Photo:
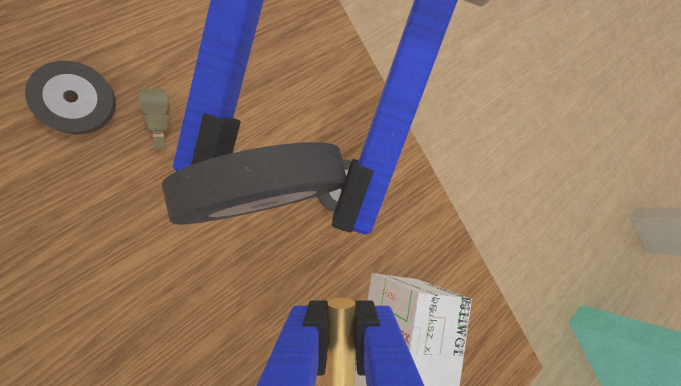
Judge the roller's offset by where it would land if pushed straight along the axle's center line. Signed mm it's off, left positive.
25.4 mm

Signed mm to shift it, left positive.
-25.4 mm

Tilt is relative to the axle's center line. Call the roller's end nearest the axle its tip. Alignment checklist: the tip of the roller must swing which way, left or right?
left

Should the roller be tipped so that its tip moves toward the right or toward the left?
Its tip should move toward the left.

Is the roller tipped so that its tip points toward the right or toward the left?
Its tip points toward the right.

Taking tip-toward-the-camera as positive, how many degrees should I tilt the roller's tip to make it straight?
-10 degrees
